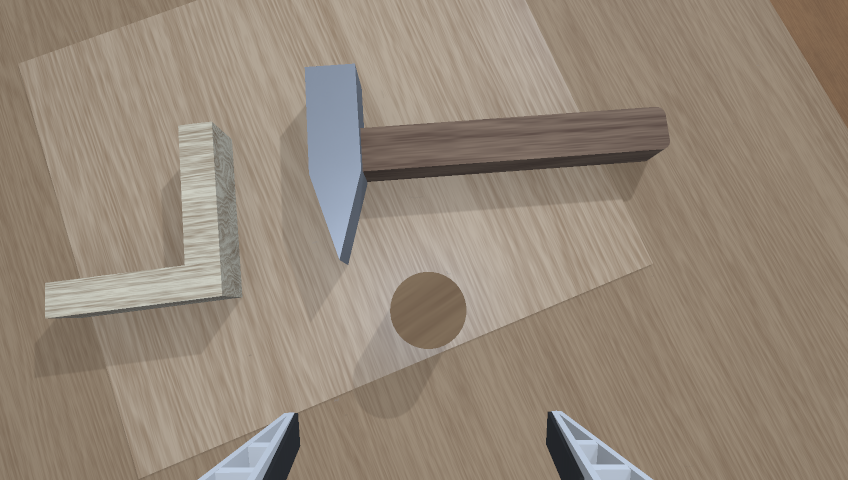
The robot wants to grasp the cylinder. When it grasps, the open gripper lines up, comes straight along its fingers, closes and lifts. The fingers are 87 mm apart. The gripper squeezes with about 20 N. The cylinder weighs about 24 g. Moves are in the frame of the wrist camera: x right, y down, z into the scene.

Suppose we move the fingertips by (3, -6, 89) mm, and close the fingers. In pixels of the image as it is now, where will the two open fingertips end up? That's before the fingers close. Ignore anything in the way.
(349, 349) and (507, 348)

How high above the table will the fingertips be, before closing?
13 mm

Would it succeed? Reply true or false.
false

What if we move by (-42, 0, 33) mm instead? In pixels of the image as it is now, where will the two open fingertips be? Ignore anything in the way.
(221, 396) and (426, 395)

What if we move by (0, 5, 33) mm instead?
(321, 407) and (525, 406)

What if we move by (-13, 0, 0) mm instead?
(263, 429) and (510, 427)

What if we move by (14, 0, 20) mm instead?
(347, 408) and (567, 406)

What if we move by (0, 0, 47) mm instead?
(327, 386) and (518, 385)

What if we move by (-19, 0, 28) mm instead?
(272, 401) and (483, 399)

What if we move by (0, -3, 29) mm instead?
(318, 391) and (527, 390)
